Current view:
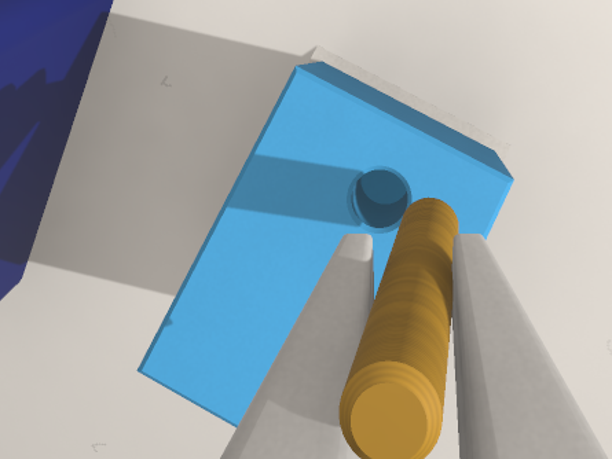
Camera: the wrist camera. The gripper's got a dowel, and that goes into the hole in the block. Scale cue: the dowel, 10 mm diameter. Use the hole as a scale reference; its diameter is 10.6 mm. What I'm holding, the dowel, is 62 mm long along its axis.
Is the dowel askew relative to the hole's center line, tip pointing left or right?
Right
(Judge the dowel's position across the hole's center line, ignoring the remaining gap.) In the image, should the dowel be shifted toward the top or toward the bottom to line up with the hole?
Toward the top
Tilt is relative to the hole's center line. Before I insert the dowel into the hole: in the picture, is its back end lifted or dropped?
Dropped
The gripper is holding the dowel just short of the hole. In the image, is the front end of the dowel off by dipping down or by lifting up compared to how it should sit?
up
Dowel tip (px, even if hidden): (430,224)
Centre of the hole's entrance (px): (379,199)
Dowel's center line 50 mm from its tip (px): (401,363)
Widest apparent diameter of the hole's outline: 59 px
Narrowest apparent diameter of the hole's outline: 56 px
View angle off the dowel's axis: 17°
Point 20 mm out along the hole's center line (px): (372,224)
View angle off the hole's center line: 11°
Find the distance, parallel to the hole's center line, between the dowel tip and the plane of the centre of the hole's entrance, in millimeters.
Hard to tell from nearly end-on: roughly 7 to 23 mm. A look from the side would settle it.
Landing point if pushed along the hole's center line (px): (430,213)
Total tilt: 6°
